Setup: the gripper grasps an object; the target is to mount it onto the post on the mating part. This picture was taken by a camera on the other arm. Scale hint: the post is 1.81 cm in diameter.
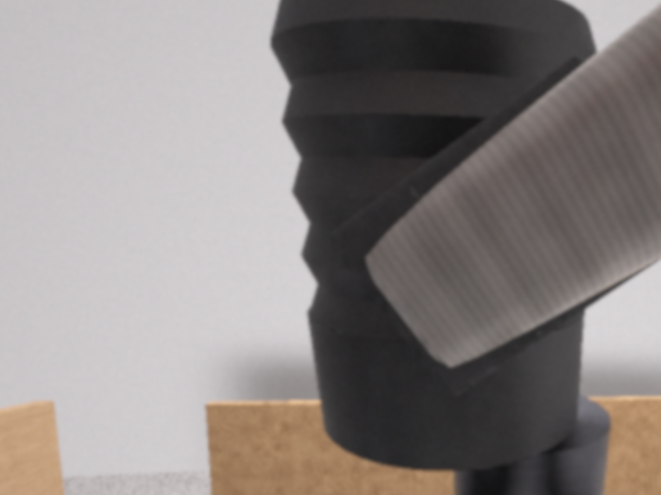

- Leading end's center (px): (454, 410)
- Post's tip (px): (531, 415)
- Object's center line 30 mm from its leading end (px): (443, 109)
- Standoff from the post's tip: 0.1 mm
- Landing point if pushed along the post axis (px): (454, 411)
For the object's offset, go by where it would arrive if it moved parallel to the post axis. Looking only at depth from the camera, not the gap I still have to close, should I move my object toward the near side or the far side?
Toward the near side.
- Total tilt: 0°
